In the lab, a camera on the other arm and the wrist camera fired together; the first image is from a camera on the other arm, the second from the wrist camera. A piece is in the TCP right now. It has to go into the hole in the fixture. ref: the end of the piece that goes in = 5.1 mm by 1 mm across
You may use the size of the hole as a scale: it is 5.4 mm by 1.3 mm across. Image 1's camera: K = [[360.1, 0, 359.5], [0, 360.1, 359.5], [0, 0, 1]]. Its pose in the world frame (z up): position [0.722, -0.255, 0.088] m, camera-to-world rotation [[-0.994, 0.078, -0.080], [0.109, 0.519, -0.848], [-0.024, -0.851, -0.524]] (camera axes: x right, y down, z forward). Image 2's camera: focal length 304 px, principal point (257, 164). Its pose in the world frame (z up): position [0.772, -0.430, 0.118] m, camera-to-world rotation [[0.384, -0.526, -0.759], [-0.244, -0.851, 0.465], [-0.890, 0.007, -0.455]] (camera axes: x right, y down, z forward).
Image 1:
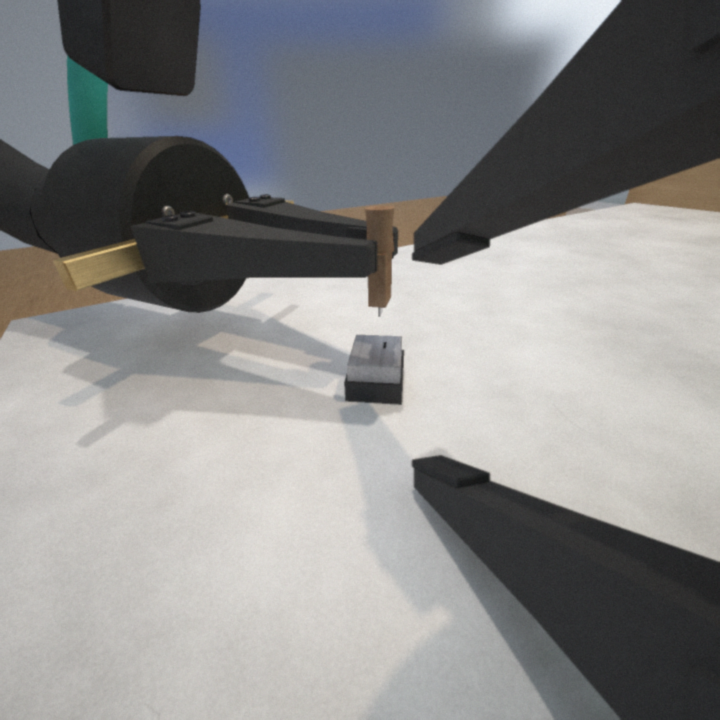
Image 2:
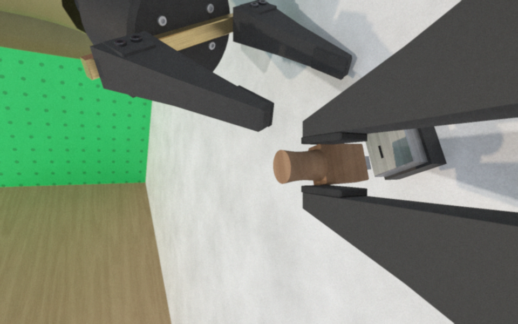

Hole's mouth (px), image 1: (384, 345)
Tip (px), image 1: (380, 314)
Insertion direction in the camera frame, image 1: [0.02, 0.85, 0.52]
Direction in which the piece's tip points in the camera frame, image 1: [0.03, 0.87, 0.49]
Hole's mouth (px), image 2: (380, 151)
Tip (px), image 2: (369, 162)
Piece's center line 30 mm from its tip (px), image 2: (306, 165)
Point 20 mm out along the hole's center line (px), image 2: (343, 151)
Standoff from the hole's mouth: 10.9 mm
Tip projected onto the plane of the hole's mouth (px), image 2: (388, 162)
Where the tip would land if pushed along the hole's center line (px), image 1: (380, 338)

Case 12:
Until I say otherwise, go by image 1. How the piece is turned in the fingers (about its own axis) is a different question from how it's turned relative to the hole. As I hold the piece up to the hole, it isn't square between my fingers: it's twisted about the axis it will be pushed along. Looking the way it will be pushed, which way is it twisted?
Counterclockwise

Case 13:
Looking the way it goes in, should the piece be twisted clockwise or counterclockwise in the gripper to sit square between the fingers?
It should be twisted clockwise in the gripper.

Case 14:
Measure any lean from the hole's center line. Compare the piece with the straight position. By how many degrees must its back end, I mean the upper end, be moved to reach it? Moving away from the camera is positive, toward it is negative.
-2°

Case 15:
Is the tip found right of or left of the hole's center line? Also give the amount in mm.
Left, 1.9 mm

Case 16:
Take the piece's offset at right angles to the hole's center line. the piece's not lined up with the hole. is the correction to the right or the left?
to the right

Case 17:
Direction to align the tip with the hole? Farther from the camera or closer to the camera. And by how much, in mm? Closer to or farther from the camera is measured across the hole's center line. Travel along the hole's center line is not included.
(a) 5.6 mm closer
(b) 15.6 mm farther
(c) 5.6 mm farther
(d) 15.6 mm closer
a

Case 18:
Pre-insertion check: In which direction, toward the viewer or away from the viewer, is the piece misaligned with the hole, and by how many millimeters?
Away from the viewer, 5.6 mm

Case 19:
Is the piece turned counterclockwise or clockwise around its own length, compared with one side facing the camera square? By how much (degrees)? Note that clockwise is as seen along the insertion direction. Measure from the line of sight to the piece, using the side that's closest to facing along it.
Hard to tell from this view: somewhere between 19° clockwise and 18° counterclockwise. A closer look or another angle would help.
